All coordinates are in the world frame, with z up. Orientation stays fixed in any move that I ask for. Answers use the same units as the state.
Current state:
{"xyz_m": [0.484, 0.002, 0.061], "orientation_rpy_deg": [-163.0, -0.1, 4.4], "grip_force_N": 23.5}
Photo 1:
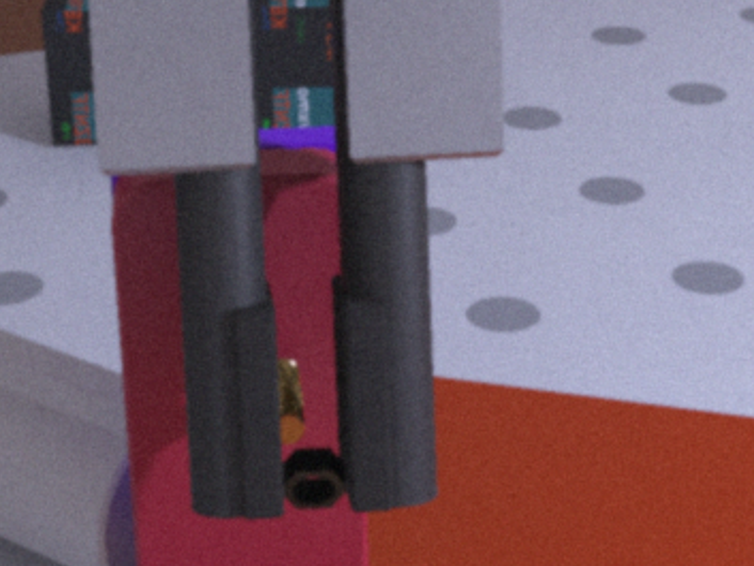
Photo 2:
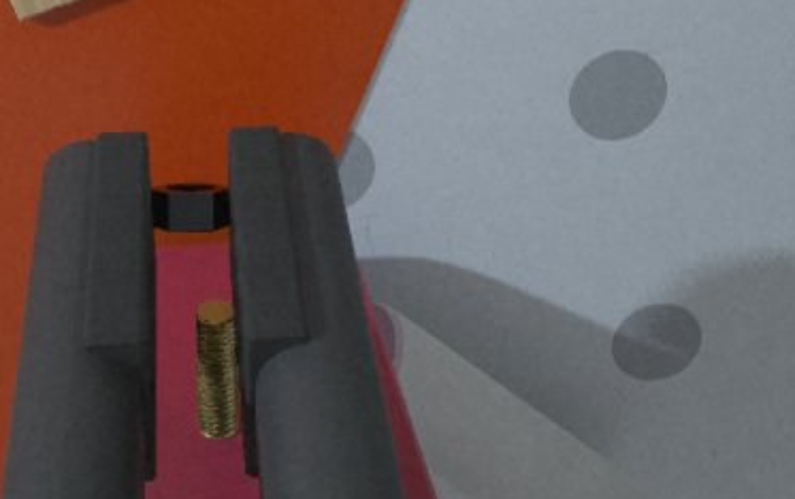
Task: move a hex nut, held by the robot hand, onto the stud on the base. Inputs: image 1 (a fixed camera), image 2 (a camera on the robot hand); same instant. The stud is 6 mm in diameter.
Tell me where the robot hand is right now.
[0.484, 0.002, 0.061]
